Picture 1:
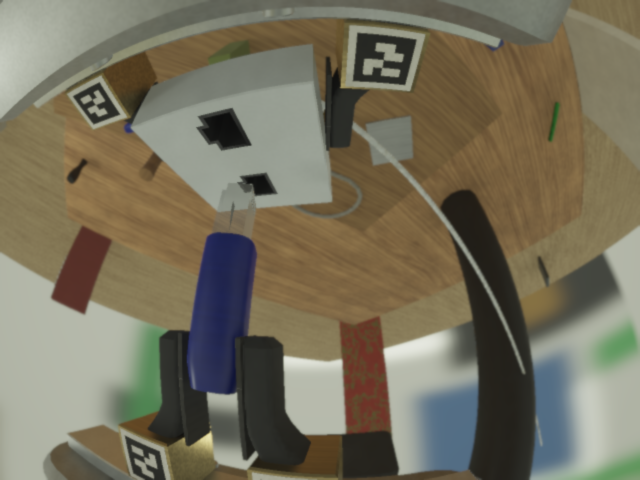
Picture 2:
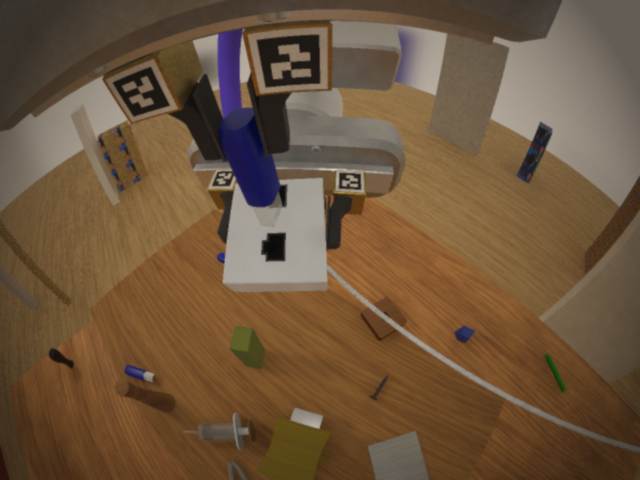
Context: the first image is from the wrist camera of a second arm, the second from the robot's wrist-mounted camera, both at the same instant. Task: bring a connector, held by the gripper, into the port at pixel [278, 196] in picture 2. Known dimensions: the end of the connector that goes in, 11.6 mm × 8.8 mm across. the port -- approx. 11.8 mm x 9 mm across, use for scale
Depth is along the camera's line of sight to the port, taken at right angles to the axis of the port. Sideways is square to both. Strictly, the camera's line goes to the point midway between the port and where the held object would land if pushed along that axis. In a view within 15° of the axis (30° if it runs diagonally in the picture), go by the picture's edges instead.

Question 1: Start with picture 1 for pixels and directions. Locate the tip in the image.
(243, 195)
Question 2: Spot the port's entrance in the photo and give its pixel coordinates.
(226, 131)
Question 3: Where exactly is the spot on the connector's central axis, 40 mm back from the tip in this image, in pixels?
(219, 346)
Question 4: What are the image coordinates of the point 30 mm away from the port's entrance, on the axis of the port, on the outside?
(206, 251)
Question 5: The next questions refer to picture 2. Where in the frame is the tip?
(271, 215)
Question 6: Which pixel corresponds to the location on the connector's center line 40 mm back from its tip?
(245, 142)
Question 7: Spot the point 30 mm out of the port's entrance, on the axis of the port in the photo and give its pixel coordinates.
(266, 155)
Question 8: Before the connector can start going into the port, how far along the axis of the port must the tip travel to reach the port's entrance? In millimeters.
9 mm
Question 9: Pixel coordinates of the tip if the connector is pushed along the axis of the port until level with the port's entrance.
(275, 225)
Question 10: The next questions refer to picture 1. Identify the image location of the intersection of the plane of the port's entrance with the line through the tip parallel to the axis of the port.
(246, 167)
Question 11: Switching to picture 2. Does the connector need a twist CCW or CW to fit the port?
It needs a 14° twist CCW.
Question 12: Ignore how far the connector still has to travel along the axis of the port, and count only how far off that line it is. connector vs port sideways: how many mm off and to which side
6 mm, left
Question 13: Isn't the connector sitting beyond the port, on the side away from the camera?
No
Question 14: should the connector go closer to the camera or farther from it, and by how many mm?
farther from the camera, 15 mm
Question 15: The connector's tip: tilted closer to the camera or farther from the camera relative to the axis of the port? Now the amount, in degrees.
Closer, 8°
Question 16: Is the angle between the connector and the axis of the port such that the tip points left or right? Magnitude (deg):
0°
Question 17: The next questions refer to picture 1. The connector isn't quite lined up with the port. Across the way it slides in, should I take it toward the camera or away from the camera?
toward
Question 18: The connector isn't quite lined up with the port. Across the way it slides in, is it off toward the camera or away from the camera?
away
